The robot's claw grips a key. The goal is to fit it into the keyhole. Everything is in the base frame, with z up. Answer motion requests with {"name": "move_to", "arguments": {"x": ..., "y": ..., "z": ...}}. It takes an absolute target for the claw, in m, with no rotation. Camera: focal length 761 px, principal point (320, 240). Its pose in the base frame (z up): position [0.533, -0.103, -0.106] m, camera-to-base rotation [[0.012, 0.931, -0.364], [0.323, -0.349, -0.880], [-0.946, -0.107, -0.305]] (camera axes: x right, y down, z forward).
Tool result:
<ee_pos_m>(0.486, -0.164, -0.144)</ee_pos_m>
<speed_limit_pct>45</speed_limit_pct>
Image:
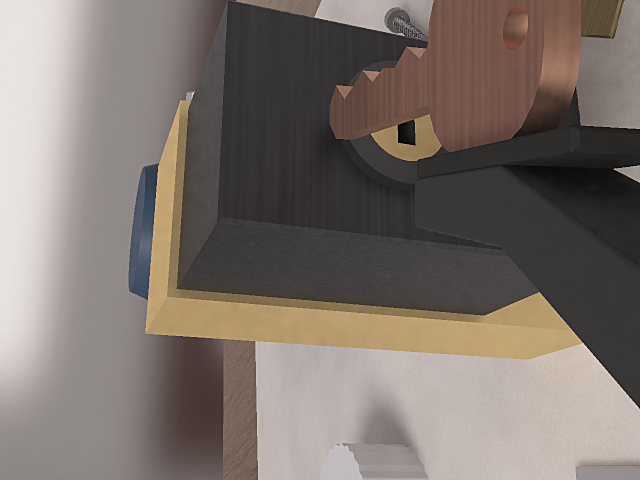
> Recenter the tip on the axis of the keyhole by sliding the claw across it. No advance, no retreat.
{"name": "move_to", "arguments": {"x": 0.485, "y": -0.164, "z": -0.156}}

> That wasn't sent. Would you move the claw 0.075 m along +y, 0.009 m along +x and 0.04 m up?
{"name": "move_to", "arguments": {"x": 0.495, "y": -0.089, "z": -0.104}}
